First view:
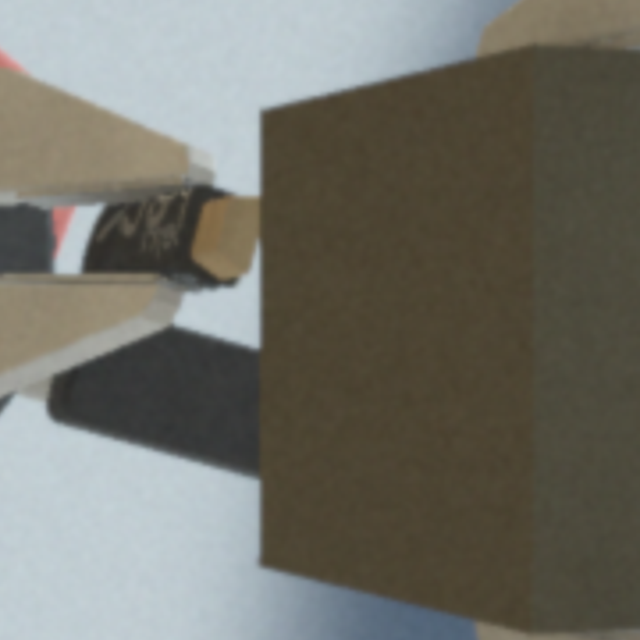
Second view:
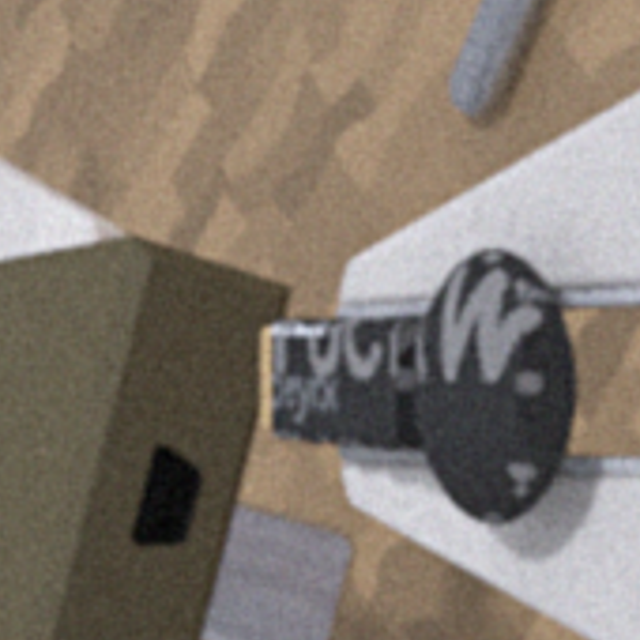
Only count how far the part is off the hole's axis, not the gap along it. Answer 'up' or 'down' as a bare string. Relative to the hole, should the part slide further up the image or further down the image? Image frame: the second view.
down

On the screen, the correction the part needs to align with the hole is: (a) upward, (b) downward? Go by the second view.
(b) downward

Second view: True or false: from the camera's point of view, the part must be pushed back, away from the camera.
False

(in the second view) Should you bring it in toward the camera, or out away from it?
In toward the camera

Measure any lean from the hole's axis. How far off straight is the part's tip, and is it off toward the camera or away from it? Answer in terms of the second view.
3.3°, away from the camera

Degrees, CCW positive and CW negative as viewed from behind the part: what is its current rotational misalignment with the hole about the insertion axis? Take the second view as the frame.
16.3°
